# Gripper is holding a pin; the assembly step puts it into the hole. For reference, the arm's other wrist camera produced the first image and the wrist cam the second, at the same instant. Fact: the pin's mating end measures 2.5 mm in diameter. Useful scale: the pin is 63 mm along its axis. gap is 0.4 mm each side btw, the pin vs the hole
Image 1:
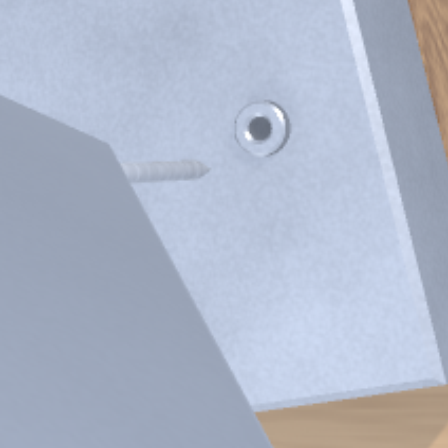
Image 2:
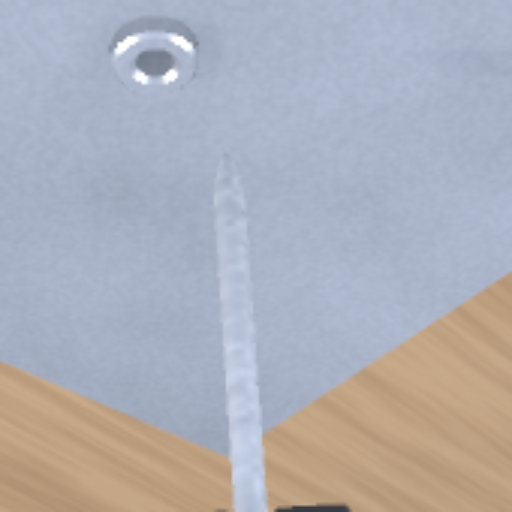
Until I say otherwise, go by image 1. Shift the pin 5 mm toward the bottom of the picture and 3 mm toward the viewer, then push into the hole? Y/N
No. That move goes the wrong way. Swing the pin's back end 3 degrees toward the viewer, pivoting on its tip. Move the pin 5 mm toward the top of the picture and 3 mm toward the viewer. Then push it straight in.
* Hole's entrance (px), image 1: [258, 128]
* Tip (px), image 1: [209, 169]
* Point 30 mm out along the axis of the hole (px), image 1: [155, 134]
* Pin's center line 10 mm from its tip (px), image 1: [171, 171]
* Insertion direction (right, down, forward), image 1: [0.56, -0.07, 0.82]
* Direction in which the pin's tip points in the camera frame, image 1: [0.61, -0.05, 0.79]
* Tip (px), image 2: [226, 149]
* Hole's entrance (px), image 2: [155, 67]
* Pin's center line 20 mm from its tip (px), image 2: [240, 356]
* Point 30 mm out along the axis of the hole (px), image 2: [165, 356]
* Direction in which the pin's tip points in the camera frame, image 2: [-0.06, -0.92, 0.38]
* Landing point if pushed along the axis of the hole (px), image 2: [220, 57]
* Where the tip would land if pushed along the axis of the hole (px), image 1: [241, 165]
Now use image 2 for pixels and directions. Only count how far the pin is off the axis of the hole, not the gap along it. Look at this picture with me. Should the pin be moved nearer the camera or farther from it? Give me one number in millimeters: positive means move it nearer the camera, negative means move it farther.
-1 mm
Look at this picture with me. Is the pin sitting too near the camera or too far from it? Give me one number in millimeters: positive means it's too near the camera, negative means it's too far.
+1 mm
